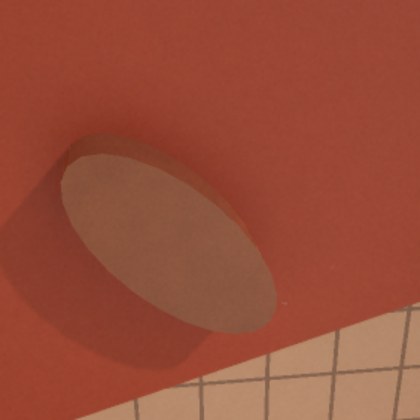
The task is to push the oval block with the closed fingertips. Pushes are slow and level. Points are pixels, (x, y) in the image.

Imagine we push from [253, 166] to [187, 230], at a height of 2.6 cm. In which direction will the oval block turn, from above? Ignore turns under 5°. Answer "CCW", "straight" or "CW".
straight
